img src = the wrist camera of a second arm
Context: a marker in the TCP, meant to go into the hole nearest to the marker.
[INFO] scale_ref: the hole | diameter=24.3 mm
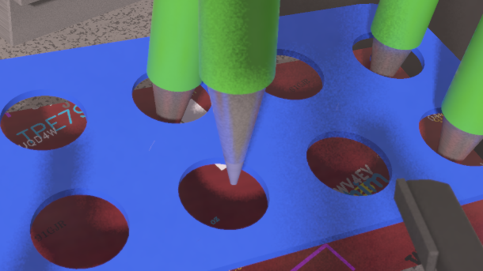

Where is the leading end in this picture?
[233, 182]
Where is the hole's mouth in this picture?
[223, 192]
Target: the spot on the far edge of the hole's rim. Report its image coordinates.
[231, 159]
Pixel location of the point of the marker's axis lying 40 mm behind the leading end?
[237, 48]
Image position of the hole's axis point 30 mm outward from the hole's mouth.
[241, 110]
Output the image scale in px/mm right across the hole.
3.8
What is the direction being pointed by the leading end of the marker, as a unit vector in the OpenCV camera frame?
[0.02, 0.82, 0.58]
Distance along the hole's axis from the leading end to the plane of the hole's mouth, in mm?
11 mm
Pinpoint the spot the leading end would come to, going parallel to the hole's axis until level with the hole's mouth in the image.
[227, 211]
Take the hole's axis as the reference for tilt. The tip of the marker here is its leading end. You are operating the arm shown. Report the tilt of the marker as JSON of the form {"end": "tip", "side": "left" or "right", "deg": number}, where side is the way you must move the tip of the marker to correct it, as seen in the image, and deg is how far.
{"end": "tip", "side": "left", "deg": 8}
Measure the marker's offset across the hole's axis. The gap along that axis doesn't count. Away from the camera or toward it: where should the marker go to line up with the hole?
Away from it
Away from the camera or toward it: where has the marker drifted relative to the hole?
Toward it
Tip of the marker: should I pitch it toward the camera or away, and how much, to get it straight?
Away, 4°
